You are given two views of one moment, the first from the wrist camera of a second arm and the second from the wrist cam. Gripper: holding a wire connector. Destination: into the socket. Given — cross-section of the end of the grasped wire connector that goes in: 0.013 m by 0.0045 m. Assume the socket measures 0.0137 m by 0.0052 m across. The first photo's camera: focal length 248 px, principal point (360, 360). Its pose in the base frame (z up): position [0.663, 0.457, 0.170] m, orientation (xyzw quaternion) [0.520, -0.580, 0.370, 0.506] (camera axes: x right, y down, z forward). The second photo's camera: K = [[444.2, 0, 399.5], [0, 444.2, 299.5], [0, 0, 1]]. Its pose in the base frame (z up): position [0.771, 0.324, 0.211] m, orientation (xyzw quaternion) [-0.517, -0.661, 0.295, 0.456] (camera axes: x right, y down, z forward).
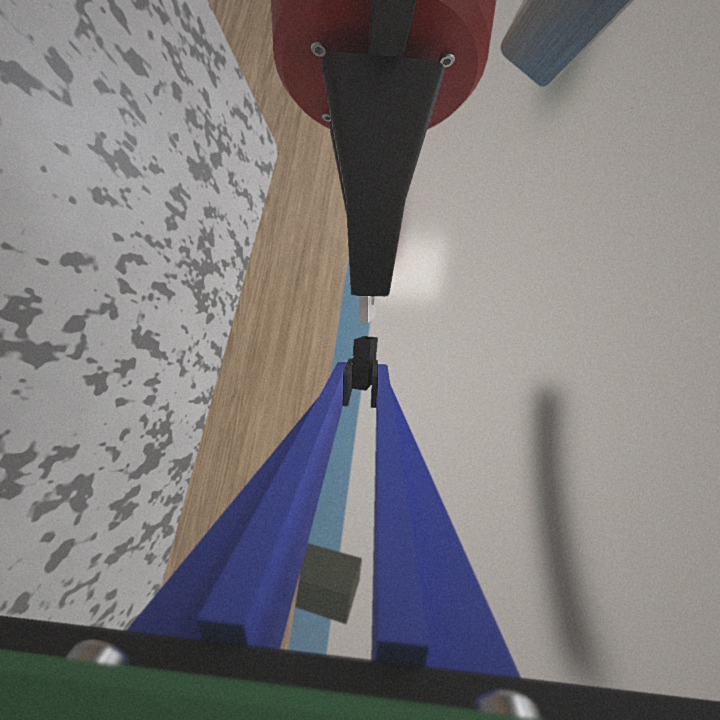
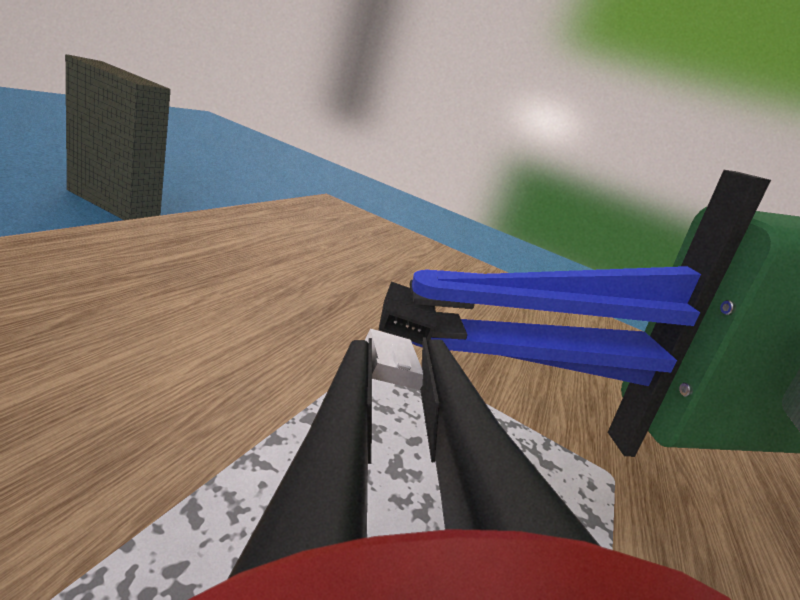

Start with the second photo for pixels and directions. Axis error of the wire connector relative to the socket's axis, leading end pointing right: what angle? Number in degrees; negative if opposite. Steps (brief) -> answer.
Leading end at (387, 339)
10 mm back along its center line: (393, 359)
If it were straight, that would be at (384, 357)
The difference has a component of 9.1 px right
At about 3.66 px/mm, that's 9.1 / 3.66 = 2.5 mm
Its back end leans asin(2.5 / 10) = 14° that way, so its leading end points left
So: -14

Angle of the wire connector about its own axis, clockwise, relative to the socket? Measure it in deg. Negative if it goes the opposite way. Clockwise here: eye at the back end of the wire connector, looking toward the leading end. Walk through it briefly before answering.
Across its leading end, its midline runs from (367, 334) to (407, 345)
Matched to the socket, that would run from (366, 335) to (407, 343)
So it's rolled about 5° clockwise
So: 5

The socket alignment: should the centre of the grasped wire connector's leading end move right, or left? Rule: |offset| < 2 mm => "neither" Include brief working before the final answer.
Leading end at (387, 339), socket at (407, 328)
Gap along the axis ≈ 8.5 mm
Pushed straight in, it lands at (389, 326)
Its miss has a component of 17.9 px left
Scale that way ≈ 3.22 px/mm
Offset = 17.9 / 3.22 = 5.6 mm
So: right

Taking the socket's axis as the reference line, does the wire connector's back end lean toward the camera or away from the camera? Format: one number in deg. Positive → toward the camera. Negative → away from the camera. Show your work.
Leading end at (387, 339)
10 mm back along its center line: (393, 359)
If it were straight, that would be at (384, 357)
The difference has a component of 1.8 px away from the camera
At about 3.14 px/mm, that's 1.8 / 3.14 = 0.6 mm
Its back end leans asin(0.6 / 10) = 3° that way, so its leading end points toward the camera
So: -3

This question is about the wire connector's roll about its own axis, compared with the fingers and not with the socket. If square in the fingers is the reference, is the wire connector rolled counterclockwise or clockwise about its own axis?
clockwise

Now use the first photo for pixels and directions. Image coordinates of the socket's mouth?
(366, 337)

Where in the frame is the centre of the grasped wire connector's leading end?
(367, 319)

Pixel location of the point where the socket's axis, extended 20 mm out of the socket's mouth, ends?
(369, 295)

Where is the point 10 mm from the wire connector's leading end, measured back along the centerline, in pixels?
(368, 299)

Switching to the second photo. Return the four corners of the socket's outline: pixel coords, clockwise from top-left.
(389, 314), (430, 328), (424, 342), (383, 328)

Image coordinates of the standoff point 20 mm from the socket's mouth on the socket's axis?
(404, 362)

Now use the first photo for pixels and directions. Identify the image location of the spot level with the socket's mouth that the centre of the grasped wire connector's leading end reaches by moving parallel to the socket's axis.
(366, 336)

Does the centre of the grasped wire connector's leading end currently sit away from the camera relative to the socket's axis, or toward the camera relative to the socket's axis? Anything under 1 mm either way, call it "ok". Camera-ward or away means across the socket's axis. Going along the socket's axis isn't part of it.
away

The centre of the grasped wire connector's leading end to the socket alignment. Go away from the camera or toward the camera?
toward

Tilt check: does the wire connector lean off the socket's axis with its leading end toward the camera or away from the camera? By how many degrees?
14 degrees away

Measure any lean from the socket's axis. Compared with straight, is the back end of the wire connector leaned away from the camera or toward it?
Toward the camera
